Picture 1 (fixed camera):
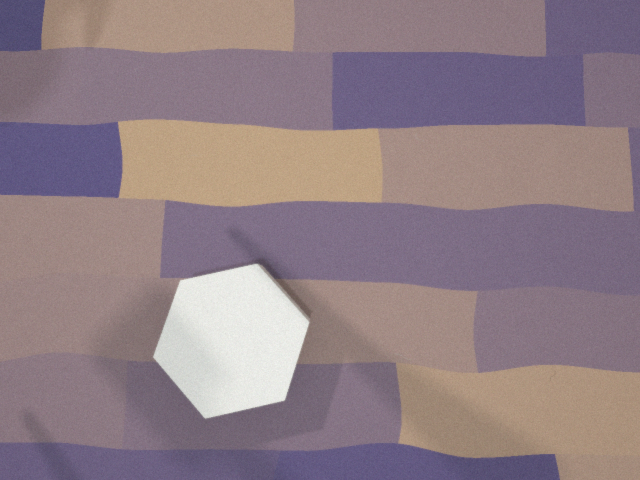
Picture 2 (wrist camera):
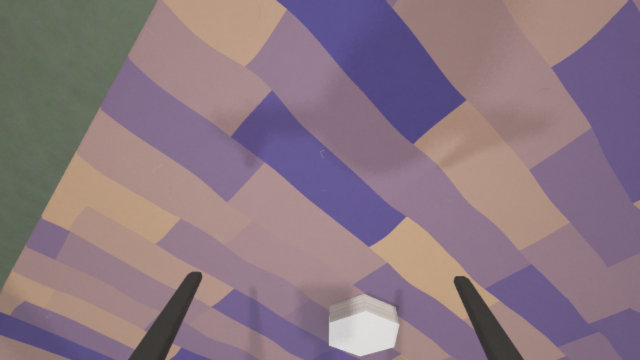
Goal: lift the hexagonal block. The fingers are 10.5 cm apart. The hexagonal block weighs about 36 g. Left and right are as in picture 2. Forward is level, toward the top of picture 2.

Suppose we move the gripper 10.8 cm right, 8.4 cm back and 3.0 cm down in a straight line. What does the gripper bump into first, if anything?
Nothing
